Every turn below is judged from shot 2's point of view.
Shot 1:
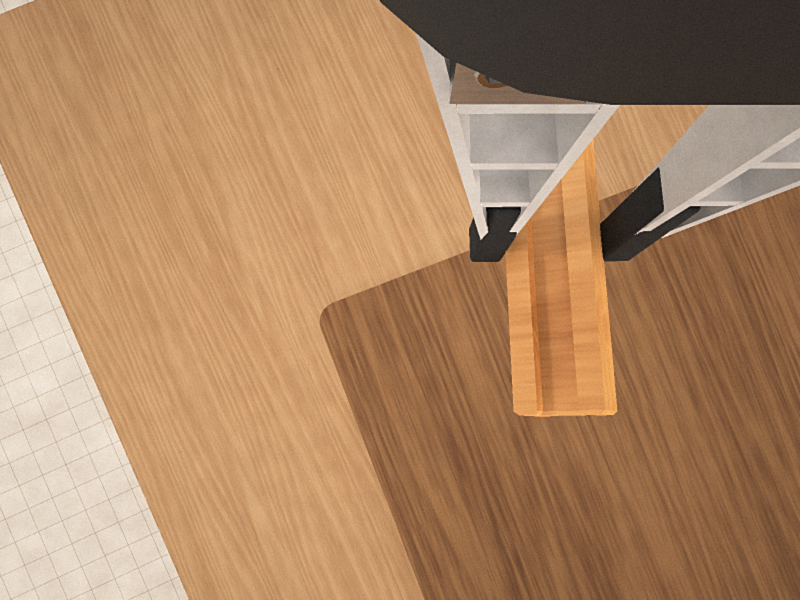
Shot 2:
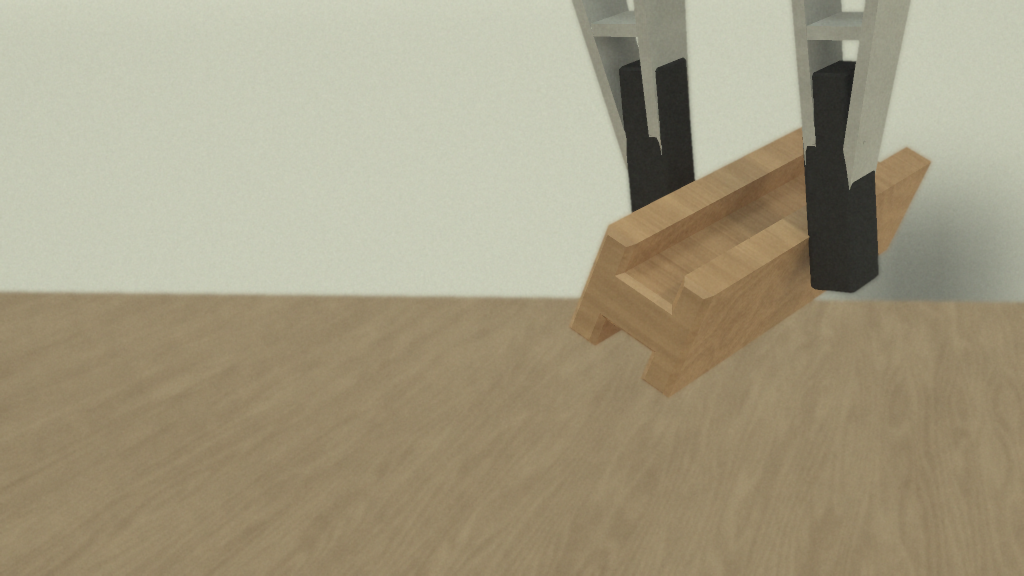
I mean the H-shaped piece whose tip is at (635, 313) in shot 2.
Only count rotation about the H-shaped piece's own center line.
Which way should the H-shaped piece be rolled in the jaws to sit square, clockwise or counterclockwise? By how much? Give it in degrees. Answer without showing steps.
Counterclockwise, 28°
